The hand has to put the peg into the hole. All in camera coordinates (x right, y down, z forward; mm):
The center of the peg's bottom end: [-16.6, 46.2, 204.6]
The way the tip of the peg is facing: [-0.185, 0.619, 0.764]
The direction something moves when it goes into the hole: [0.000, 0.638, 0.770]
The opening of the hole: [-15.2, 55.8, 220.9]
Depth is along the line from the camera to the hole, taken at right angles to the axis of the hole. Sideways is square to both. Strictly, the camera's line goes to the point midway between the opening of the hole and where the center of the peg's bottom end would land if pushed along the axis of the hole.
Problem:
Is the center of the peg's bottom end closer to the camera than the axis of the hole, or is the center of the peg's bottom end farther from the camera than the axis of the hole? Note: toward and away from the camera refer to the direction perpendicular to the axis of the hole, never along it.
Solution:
closer
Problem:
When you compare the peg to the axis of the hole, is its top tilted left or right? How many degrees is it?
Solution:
10° right
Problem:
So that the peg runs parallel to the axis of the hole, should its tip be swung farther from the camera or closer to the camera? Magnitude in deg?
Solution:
2° closer
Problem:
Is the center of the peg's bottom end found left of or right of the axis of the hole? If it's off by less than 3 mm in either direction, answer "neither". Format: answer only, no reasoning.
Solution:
neither
